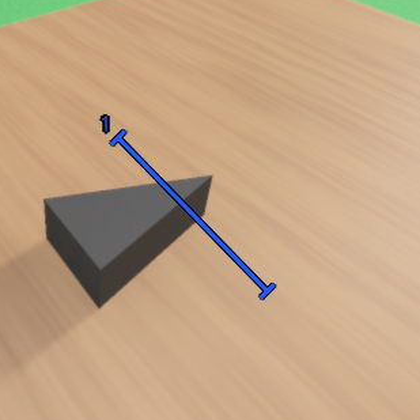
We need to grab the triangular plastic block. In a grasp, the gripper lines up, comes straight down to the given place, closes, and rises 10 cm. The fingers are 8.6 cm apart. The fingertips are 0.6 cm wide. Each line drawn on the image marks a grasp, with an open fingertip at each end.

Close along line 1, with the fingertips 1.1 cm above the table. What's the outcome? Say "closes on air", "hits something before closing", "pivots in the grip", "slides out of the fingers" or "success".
success
